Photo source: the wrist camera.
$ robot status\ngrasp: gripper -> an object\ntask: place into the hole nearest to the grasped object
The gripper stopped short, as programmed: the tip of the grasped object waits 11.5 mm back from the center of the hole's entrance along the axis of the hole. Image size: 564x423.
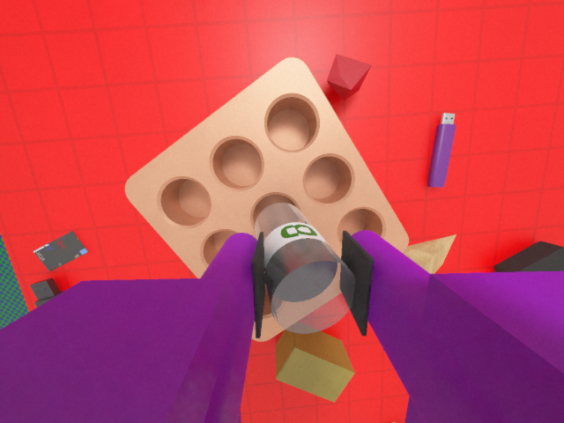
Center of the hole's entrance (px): (276, 217)
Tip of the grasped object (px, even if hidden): (279, 226)
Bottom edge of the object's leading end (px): (279, 245)
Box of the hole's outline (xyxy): [252, 194, 299, 239]
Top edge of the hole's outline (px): (275, 194)
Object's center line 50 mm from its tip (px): (314, 297)
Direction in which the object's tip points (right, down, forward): [-0.21, -0.35, 0.91]
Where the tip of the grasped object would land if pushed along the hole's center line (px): (279, 220)

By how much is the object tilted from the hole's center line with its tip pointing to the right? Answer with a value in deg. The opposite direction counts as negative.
-9.3

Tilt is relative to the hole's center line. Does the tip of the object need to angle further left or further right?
Further right

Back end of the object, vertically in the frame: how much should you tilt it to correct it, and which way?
9.2°, up

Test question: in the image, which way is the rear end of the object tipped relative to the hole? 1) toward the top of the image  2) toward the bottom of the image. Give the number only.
2

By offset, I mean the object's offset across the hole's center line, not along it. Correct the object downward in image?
No

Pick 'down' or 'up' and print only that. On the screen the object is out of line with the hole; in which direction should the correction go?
up

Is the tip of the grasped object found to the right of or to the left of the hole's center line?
Right

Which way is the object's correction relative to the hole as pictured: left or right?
Left

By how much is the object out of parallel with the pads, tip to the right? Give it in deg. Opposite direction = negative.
-11.4
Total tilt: 13.2°
